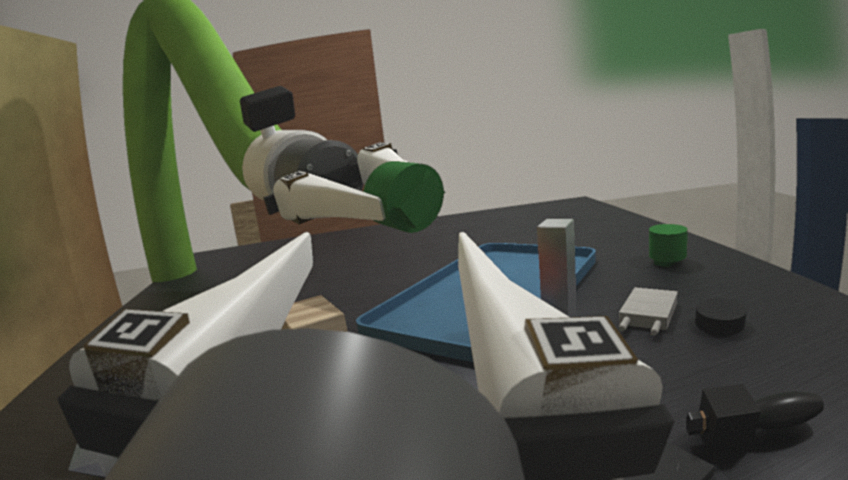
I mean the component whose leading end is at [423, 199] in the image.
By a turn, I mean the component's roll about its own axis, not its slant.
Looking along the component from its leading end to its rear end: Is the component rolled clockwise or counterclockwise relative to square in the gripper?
counterclockwise
